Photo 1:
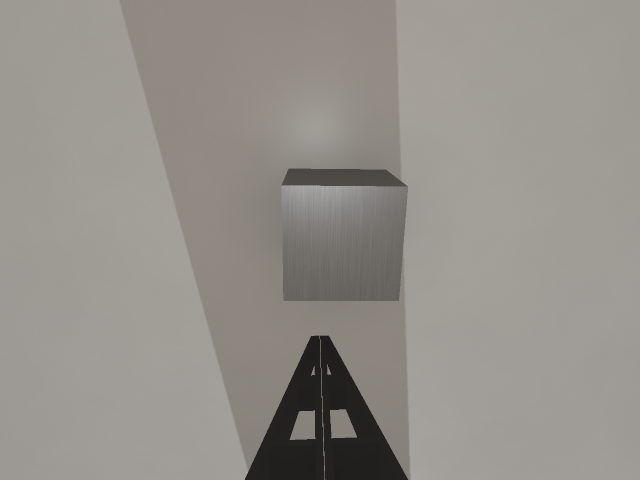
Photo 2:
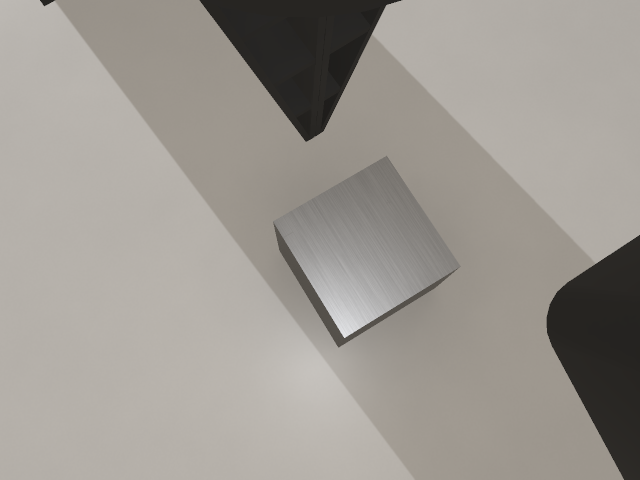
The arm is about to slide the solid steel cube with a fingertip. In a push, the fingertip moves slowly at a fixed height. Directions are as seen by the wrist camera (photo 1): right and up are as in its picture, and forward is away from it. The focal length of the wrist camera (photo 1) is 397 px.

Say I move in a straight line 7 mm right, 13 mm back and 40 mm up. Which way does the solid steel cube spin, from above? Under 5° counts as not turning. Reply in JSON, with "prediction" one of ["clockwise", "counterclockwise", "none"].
{"prediction": "none"}
